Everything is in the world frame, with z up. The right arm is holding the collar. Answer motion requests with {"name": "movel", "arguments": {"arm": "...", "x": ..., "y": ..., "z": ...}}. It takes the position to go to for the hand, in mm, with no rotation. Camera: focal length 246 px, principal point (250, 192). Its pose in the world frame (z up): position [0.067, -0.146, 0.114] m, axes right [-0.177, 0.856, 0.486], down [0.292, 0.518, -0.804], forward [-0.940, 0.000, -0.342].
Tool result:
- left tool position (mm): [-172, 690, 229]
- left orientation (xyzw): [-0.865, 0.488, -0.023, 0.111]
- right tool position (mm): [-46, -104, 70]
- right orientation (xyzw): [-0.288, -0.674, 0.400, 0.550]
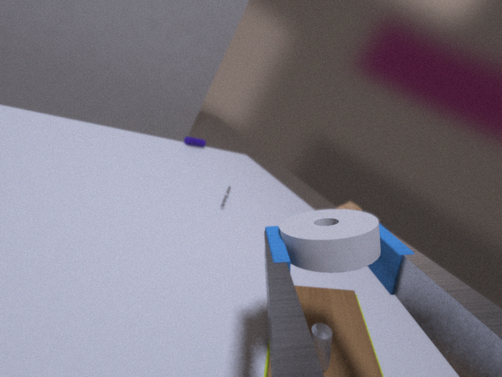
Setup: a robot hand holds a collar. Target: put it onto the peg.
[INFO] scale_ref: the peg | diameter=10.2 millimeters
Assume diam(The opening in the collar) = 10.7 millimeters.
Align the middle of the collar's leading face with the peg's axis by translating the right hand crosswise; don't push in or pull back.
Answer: {"name": "movel", "arguments": {"arm": "right", "x": -49, "y": -105, "z": 70}}
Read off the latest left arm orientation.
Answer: [-0.865, 0.488, -0.023, 0.111]
